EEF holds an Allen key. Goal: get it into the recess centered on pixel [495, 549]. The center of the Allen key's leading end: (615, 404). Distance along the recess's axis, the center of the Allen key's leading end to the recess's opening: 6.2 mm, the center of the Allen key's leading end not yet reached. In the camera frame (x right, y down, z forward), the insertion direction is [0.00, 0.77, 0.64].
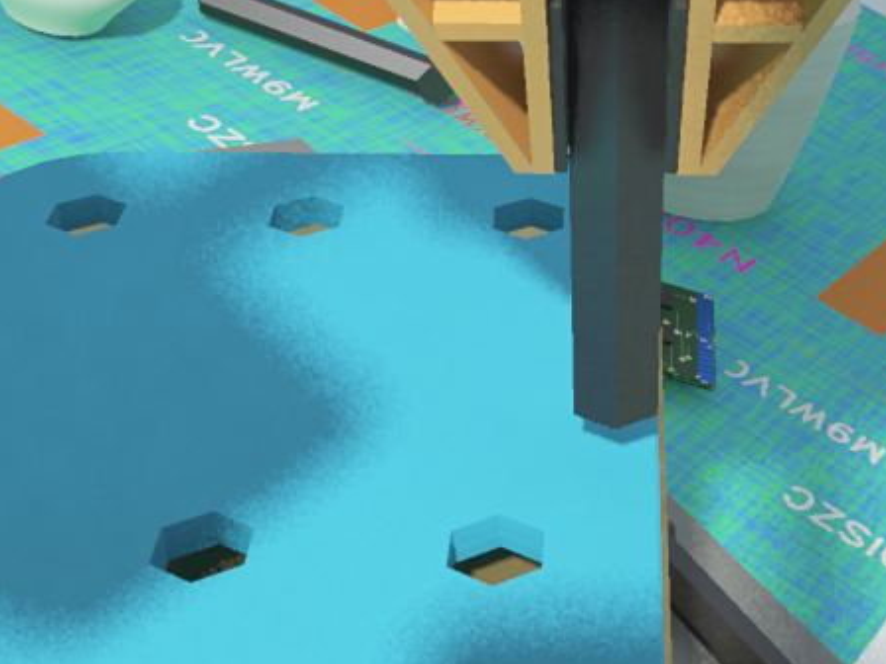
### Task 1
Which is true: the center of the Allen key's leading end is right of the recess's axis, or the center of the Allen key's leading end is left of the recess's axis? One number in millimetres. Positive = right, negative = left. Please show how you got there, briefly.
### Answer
Leading end at (615, 404), recess at (495, 549)
Gap along the axis ≈ 6.2 mm
Pushed straight in, it lands at (615, 455)
Its miss has a component of 120.9 px right
Scale that way ≈ 10.41 px/mm
Offset = 120.9 / 10.41 = 11.6 mm
Answer: 11.6
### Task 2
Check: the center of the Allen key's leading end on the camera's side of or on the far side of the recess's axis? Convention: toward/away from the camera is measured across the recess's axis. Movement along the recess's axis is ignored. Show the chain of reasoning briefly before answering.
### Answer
Leading end at (615, 404), recess at (495, 549)
Gap along the axis ≈ 6.2 mm
Pushed straight in, it lands at (615, 455)
Its miss has a component of 91.5 px away from the camera
Scale that way ≈ 6.66 px/mm
Offset = 91.5 / 6.66 = 13.7 mm
Answer: far side
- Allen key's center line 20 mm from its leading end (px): (616, 222)
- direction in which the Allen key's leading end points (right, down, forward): [0.00, 0.77, 0.64]
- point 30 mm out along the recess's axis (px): (480, 269)
